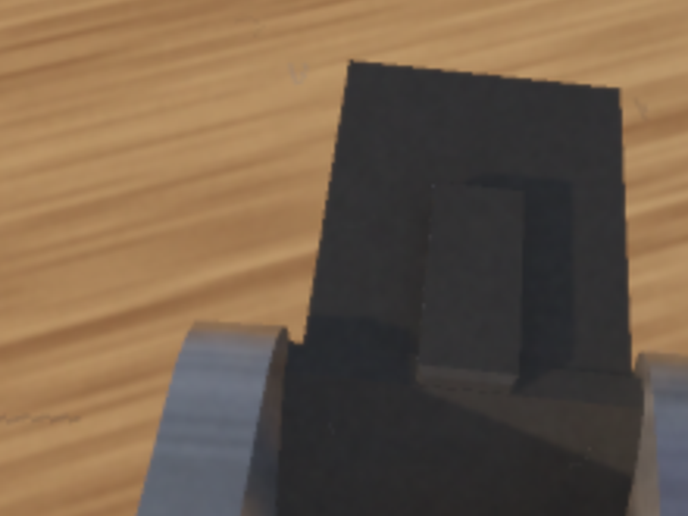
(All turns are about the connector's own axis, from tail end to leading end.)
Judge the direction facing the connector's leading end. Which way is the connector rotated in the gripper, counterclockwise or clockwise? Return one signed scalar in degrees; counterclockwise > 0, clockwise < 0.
3
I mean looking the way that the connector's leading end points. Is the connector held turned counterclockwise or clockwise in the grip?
Clockwise
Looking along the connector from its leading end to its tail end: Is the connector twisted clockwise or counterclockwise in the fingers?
Counterclockwise
